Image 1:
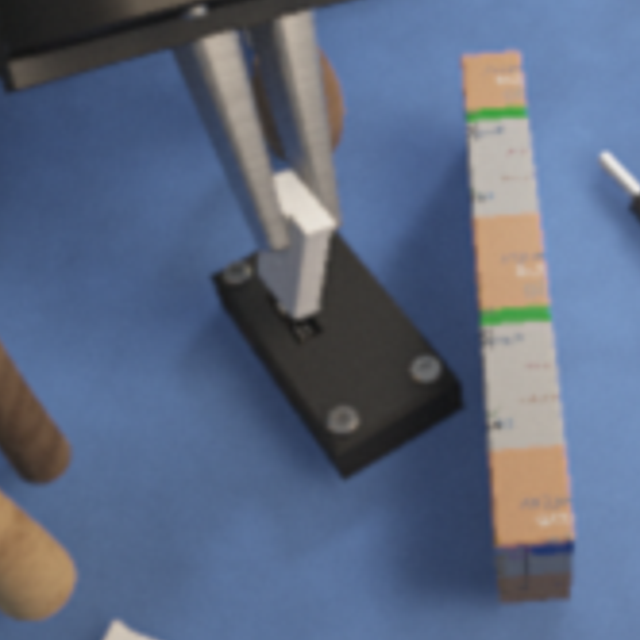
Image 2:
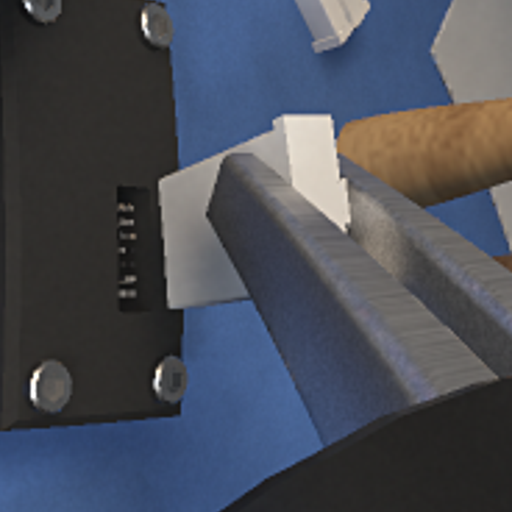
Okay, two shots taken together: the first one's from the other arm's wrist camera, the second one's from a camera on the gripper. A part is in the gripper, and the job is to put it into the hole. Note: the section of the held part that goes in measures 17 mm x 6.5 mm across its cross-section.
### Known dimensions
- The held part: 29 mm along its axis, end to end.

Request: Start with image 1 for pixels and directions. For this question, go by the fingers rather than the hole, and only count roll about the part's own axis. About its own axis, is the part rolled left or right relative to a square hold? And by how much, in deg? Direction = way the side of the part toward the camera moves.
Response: 0 degrees
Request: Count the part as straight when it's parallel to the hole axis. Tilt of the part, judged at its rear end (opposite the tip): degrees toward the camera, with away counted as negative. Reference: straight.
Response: -2°
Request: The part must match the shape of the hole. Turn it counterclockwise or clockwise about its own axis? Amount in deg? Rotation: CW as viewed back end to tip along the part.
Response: clockwise, 2 degrees
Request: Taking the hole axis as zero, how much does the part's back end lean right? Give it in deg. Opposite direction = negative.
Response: 16
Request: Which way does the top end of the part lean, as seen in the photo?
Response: Right
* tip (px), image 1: (286, 291)
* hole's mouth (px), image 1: (293, 313)
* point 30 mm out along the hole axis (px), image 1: (270, 236)
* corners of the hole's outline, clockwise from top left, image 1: (264, 296), (288, 283), (324, 331), (299, 345)
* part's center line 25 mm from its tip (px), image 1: (296, 214)
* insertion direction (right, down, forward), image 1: [0.09, 0.67, 0.74]
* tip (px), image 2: (183, 242)
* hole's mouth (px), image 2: (135, 249)
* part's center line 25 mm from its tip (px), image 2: (296, 209)
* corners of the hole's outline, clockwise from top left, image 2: (116, 185), (150, 188), (152, 312), (118, 312)
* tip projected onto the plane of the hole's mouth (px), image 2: (135, 249)
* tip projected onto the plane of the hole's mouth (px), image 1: (293, 313)
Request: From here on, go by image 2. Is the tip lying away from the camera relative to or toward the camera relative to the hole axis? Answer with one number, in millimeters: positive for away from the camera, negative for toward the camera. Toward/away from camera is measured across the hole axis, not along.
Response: 0
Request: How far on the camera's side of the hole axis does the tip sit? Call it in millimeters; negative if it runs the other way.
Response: 0
